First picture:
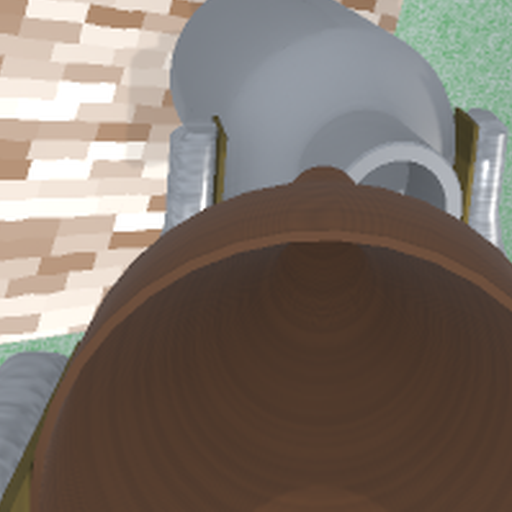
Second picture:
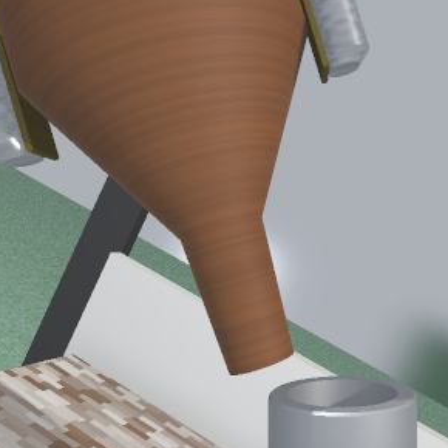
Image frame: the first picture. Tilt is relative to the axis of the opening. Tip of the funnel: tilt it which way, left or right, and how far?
17° to the left

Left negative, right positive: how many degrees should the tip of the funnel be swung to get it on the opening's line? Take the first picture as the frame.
-17°

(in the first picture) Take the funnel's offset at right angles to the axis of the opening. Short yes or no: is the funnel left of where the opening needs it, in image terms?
Yes

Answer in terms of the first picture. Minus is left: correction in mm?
12.7 mm

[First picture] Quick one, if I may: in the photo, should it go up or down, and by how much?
Down, 5.1 mm

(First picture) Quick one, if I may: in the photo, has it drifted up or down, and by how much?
Up, 5.1 mm
